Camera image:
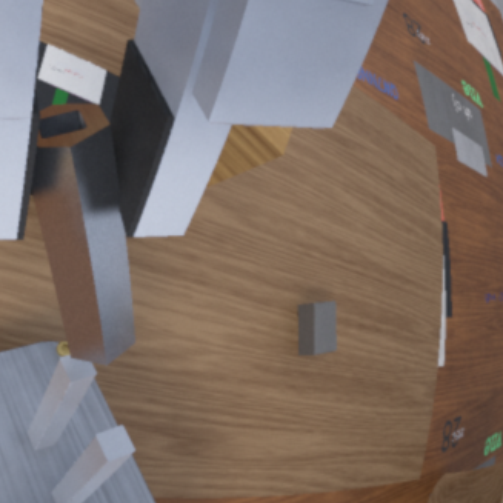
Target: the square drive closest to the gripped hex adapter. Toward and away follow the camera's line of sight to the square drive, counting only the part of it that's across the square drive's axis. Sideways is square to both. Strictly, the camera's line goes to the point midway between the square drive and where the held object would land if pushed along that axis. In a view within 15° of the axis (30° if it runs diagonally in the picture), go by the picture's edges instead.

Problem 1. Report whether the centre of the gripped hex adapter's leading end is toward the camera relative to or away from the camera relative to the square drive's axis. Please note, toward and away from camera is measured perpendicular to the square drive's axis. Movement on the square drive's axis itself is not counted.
Away

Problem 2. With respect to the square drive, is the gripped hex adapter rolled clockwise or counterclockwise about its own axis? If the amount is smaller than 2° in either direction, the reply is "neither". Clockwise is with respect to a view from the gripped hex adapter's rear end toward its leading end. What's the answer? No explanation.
Clockwise

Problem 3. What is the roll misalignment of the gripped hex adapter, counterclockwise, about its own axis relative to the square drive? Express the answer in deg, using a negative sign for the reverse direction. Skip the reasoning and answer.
-16

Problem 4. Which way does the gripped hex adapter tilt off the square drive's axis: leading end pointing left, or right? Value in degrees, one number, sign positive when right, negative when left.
+22

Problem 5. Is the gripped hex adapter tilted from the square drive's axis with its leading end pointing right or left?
Right
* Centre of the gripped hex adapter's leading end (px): (99, 337)
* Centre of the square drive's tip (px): (78, 365)
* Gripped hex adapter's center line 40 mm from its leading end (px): (70, 169)
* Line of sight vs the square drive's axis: 33°

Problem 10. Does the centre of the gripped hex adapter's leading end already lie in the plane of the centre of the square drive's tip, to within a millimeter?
No
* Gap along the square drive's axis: 9.6 mm
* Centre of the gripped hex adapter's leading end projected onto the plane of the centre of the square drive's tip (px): (87, 361)
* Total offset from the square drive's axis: 2.5 mm
